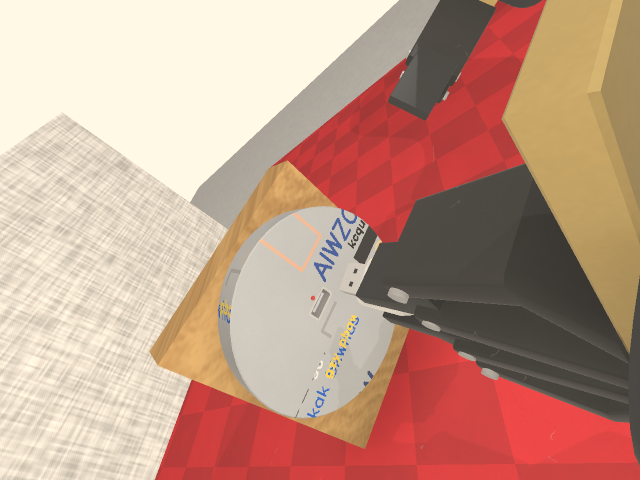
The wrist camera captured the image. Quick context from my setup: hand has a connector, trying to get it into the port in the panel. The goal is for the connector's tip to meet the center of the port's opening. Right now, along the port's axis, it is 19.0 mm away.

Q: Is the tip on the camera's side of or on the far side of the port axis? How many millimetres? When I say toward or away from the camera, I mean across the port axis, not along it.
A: Camera's side, 4.0 mm
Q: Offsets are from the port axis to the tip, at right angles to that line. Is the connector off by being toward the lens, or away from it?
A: Toward the lens, 4.0 mm.
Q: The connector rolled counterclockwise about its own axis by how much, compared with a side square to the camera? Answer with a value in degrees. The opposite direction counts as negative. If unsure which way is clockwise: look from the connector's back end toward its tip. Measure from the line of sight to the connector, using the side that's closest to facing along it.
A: -12.9
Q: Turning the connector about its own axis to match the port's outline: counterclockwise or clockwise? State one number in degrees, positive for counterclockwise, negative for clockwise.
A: -8.8
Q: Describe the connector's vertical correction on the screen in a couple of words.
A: Move it down
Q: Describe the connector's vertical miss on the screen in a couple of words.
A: Too far up
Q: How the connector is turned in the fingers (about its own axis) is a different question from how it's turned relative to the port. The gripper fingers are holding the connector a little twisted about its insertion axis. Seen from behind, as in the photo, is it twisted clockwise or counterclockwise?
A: Counterclockwise
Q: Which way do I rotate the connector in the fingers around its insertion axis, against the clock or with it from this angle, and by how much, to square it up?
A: With the clock, 8.8°
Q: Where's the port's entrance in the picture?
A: [320, 303]
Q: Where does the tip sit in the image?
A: [347, 277]
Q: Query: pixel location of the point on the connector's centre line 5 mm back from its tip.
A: [355, 279]
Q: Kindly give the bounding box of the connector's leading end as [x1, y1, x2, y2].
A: [338, 261, 356, 293]
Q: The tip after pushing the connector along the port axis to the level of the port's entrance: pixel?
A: [318, 274]
